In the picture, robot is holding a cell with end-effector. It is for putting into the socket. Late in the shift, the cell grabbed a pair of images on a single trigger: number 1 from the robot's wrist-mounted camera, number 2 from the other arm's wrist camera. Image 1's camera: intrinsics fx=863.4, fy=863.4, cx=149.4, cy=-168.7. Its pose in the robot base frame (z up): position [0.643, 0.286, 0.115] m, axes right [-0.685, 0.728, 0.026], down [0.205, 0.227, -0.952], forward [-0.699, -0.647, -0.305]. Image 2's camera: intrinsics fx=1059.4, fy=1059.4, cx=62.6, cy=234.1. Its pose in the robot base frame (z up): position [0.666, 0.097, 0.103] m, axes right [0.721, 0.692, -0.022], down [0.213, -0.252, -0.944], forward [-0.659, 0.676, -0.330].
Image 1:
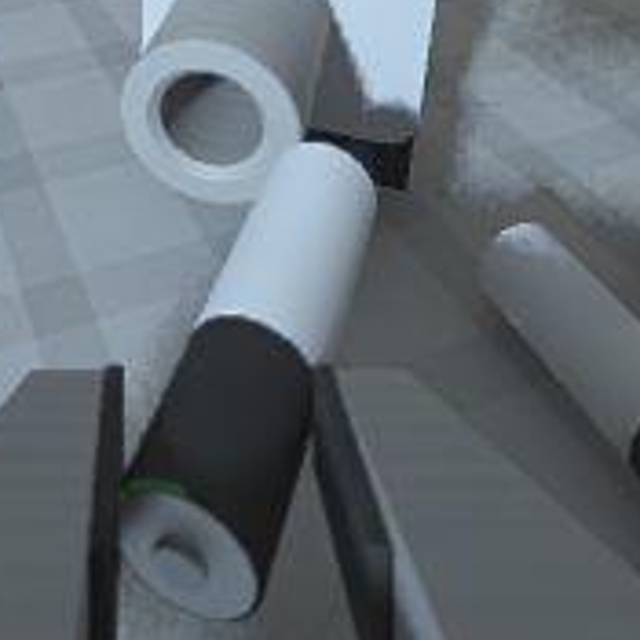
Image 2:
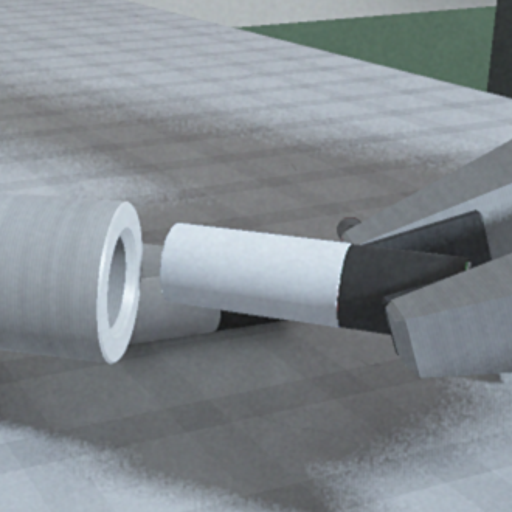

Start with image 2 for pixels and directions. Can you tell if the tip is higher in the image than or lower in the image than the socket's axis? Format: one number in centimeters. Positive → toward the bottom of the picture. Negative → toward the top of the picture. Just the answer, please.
-0.44
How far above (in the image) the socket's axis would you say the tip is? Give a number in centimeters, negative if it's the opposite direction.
0.44
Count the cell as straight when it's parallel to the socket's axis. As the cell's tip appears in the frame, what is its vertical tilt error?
Tip tilted up
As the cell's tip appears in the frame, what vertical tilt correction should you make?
Tip tilted down
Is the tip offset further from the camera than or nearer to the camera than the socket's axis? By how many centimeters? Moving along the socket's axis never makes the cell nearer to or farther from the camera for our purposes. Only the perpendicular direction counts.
Further, 1.69 cm
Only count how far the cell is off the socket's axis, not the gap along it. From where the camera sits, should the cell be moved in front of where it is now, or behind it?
in front
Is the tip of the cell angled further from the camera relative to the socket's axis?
Yes
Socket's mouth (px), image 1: (207, 126)
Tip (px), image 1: (323, 187)
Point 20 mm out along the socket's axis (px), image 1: (168, 222)
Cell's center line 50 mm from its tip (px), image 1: (182, 555)
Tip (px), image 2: (172, 262)
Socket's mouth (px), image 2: (122, 282)
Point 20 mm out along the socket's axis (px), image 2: (242, 295)
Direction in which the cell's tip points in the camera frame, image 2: [-0.91, -0.12, 0.41]
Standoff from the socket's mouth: 0.45 cm
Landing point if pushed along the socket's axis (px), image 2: (147, 260)
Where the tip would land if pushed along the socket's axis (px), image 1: (327, 166)
